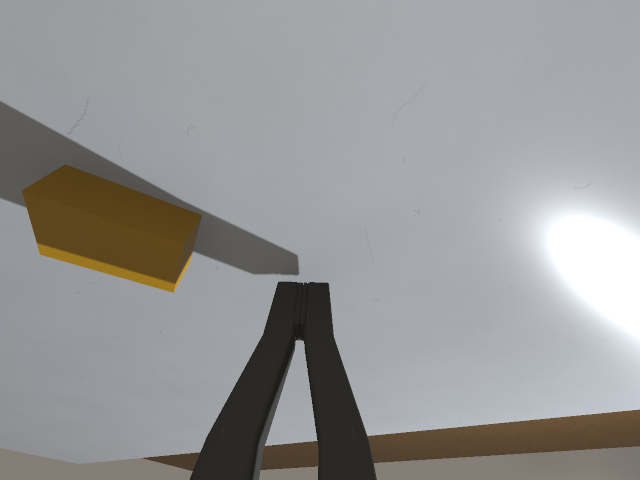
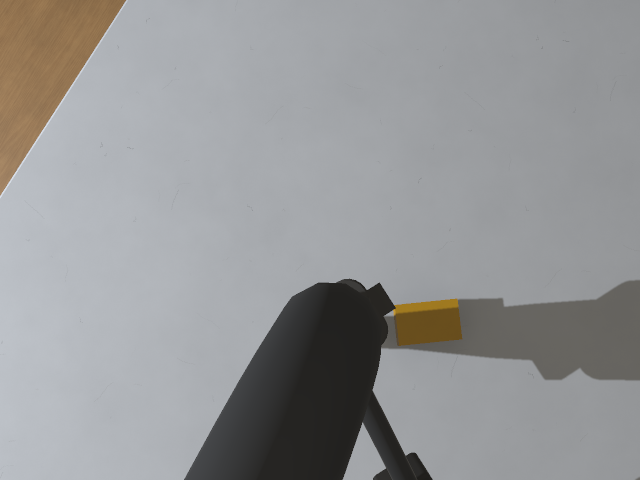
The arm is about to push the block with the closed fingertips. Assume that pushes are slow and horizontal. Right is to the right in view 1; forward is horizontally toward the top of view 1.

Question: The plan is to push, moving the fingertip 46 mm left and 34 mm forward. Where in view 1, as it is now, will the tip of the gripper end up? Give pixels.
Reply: (181, 233)

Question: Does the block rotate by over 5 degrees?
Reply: Yes.
